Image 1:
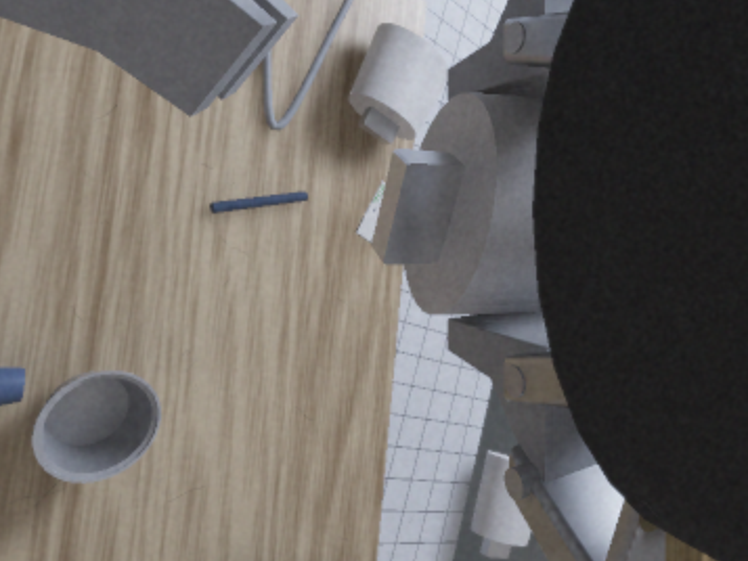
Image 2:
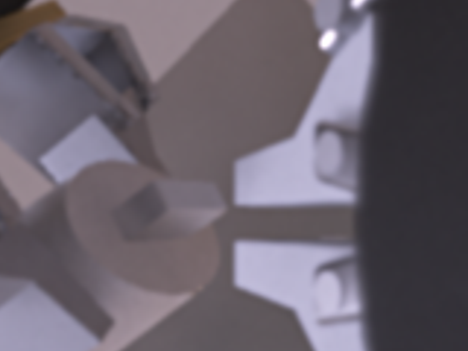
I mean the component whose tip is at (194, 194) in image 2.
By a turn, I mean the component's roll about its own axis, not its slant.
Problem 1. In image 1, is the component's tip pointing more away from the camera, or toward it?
toward

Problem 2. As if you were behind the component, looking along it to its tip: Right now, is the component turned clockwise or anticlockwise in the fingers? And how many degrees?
anticlockwise, 28°

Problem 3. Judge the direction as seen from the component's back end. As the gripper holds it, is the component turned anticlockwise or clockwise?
anticlockwise

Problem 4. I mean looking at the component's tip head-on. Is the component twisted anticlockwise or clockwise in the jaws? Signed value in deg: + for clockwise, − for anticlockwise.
+28
